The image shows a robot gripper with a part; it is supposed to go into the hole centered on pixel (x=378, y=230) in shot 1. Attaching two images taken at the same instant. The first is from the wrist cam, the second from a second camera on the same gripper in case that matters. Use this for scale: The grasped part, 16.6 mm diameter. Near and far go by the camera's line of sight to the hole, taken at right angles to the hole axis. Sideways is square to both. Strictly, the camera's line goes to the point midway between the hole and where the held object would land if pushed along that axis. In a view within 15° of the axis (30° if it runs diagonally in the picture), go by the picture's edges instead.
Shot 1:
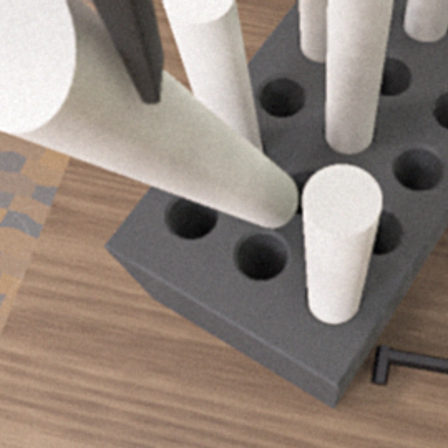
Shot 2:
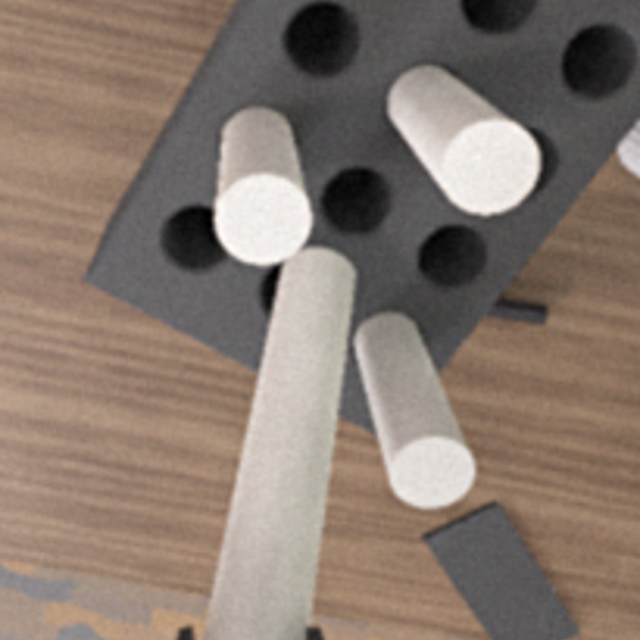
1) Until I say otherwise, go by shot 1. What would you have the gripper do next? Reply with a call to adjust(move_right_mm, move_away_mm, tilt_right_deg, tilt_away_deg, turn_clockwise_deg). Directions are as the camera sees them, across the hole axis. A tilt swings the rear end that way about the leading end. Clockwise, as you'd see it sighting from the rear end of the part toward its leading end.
adjust(34.2, -1.8, 11, 26, 0)
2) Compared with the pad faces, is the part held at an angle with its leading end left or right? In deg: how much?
12 deg right
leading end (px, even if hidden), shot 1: (273, 199)
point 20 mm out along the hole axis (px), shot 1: (387, 191)
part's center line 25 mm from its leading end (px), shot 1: (242, 182)
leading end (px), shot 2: (319, 269)
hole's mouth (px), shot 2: (453, 258)
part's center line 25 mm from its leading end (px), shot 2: (303, 359)
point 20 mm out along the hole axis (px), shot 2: (475, 294)
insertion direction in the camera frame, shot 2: [0.01, -0.33, 0.94]
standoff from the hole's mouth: 12.2 mm
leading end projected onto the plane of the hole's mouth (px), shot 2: (315, 248)
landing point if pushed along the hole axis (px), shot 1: (276, 222)
